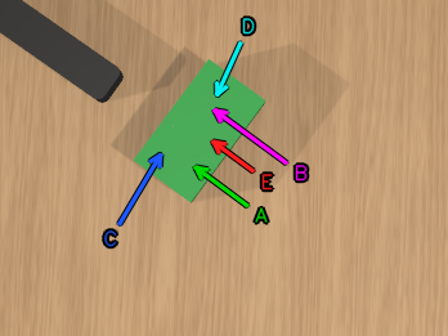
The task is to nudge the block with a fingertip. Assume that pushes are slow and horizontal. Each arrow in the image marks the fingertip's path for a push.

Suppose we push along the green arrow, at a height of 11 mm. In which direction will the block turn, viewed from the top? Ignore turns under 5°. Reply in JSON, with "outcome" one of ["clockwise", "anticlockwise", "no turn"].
{"outcome": "clockwise"}
